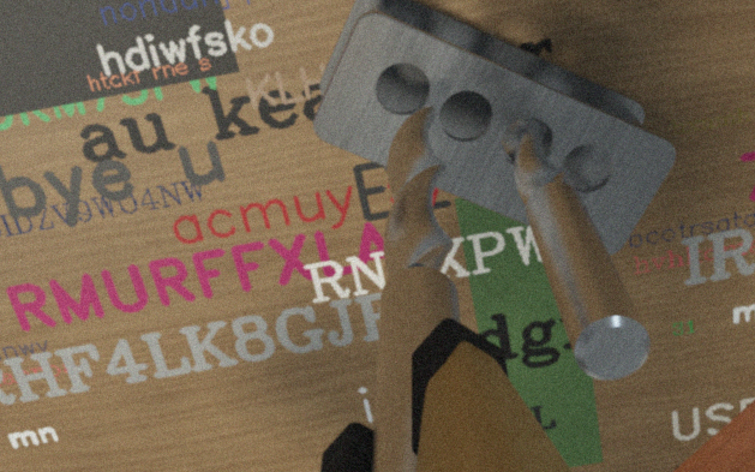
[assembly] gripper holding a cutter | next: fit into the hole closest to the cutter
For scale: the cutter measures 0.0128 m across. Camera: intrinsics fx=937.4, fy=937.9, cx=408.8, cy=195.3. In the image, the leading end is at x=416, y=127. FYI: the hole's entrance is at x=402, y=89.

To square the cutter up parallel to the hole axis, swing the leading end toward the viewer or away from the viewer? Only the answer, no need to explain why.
Away
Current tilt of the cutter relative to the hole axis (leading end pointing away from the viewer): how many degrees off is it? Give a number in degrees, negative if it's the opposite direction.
-3
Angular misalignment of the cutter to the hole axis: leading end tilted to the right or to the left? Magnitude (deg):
Right, 2 deg
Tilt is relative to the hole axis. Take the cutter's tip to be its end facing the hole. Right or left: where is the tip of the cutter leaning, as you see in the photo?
right
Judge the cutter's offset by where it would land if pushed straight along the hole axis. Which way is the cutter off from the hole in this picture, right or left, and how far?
Right, 2.4 mm
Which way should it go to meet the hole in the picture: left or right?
Left
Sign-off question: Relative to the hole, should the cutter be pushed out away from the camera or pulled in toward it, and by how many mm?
In toward the camera, 2.1 mm
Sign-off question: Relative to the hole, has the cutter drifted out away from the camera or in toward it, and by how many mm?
Out away from the camera, 2.1 mm
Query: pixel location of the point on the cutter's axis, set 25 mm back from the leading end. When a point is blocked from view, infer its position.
x=417, y=173
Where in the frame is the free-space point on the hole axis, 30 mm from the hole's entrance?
x=406, y=130
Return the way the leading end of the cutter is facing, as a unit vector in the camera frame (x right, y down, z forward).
[0.00, -0.45, 0.89]
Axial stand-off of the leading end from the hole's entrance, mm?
22.6 mm
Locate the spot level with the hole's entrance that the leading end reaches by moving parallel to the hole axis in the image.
x=413, y=96
